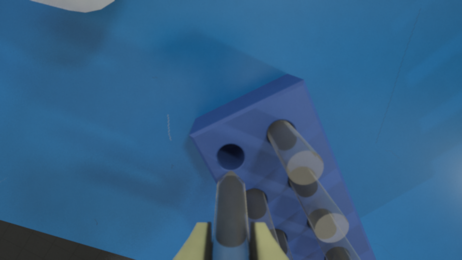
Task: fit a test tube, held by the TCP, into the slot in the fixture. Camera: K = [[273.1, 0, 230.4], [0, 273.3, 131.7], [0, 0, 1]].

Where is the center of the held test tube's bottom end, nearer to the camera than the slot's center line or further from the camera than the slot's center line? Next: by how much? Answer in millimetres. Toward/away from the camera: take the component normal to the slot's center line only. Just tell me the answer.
Further, 6.1 mm
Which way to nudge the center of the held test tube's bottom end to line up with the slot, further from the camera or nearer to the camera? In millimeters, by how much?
Nearer, 6.1 mm
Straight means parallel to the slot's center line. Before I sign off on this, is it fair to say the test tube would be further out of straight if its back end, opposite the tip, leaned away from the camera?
Yes
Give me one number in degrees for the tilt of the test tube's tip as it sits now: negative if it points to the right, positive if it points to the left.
-2°
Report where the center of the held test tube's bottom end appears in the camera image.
(230, 173)
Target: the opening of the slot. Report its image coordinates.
(230, 157)
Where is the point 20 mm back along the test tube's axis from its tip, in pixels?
(230, 203)
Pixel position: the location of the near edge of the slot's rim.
(229, 144)
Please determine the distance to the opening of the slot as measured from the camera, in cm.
12.0 cm
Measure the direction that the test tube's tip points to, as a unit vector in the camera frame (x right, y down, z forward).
[0.00, -0.41, 0.91]
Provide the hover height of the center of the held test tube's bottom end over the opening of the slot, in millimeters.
3.1 mm
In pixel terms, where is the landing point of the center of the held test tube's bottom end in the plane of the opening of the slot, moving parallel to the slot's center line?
(230, 170)
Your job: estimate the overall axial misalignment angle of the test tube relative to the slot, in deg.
8°
